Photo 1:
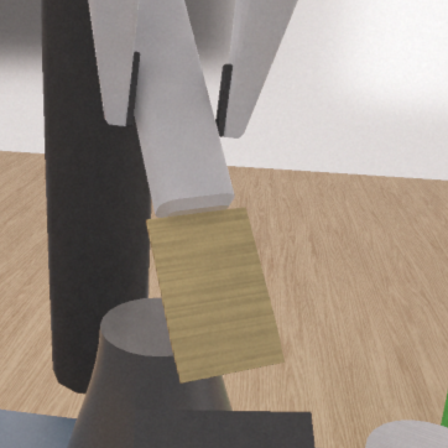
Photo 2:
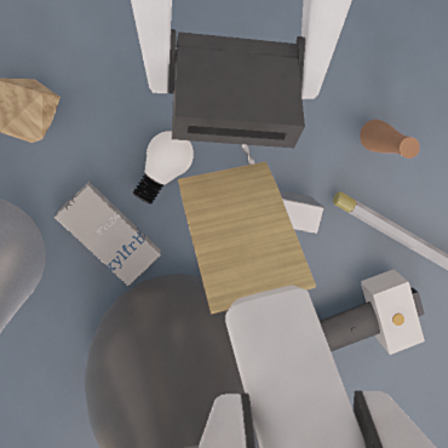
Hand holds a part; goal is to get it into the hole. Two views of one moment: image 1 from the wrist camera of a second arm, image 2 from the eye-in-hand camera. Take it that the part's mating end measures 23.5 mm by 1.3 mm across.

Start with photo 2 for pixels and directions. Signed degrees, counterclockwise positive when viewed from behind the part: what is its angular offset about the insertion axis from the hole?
+7
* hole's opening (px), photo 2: (237, 133)

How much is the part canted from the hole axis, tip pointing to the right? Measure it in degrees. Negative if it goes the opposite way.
-14

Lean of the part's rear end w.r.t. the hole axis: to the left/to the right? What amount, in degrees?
right, 14 degrees
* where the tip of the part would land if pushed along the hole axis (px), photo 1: (236, 420)
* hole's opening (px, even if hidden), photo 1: (220, 417)

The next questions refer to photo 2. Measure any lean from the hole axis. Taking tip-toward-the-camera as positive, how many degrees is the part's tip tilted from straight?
-8 degrees
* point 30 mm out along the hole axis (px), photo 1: (215, 277)
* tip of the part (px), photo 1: (233, 372)
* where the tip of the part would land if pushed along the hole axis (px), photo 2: (222, 138)

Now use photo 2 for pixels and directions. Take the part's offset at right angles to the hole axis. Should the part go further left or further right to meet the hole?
right

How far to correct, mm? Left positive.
-4 mm
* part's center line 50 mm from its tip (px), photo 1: (183, 158)
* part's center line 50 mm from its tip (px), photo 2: (285, 364)
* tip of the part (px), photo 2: (222, 170)
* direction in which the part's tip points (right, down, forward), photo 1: [0.20, 0.92, -0.33]
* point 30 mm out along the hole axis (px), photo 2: (240, 242)
